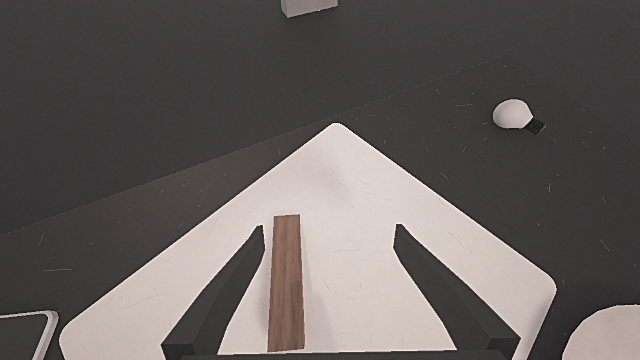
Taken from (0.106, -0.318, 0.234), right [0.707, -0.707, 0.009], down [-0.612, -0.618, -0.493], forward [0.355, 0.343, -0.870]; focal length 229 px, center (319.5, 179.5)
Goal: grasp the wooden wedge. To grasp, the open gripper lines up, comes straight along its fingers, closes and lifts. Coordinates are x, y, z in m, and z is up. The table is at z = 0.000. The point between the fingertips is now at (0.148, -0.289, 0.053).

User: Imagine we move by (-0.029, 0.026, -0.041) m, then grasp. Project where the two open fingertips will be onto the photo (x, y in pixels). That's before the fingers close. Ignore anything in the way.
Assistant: (231, 251) and (341, 249)

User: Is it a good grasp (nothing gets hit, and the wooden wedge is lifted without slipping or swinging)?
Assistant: Yes.

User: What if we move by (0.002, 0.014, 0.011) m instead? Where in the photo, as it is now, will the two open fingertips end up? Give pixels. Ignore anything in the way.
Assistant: (251, 219) and (384, 218)

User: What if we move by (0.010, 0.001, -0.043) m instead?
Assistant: (280, 241) and (387, 240)

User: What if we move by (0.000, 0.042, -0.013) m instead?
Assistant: (238, 208) and (352, 207)

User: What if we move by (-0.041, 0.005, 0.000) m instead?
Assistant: (215, 271) and (356, 269)

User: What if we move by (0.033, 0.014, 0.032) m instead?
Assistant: (279, 181) and (418, 180)

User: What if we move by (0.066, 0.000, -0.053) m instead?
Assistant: (321, 208) and (415, 207)

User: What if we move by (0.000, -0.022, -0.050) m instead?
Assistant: (289, 268) and (398, 267)
